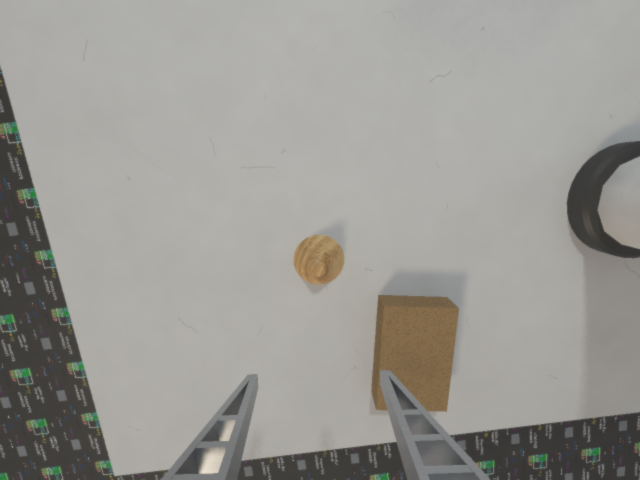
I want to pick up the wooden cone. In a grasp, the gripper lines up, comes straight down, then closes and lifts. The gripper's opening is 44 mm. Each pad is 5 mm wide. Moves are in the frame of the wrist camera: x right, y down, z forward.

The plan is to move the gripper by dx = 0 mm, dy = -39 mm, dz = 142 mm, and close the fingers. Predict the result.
It slips out as the fingers close.

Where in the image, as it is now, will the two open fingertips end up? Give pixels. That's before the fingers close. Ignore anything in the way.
(290, 255) and (348, 253)

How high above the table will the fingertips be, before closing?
22 mm
